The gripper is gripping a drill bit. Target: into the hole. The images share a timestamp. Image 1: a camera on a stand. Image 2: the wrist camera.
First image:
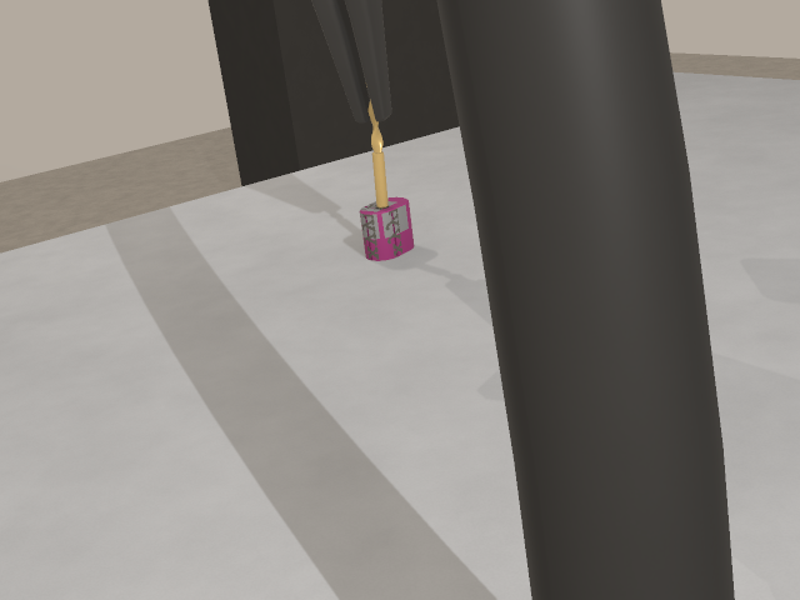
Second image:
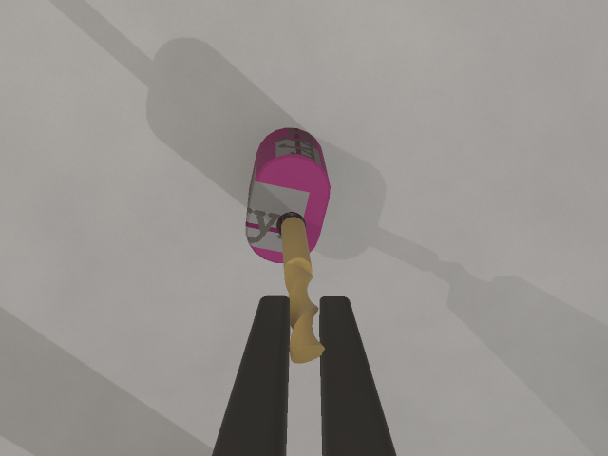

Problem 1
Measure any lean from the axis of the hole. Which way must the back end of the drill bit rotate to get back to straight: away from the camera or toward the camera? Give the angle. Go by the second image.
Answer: Away from the camera, 3°
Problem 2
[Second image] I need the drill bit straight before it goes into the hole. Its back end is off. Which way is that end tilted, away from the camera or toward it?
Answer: Toward the camera.
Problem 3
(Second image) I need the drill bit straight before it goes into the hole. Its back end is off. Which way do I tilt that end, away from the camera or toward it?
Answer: Away from the camera.
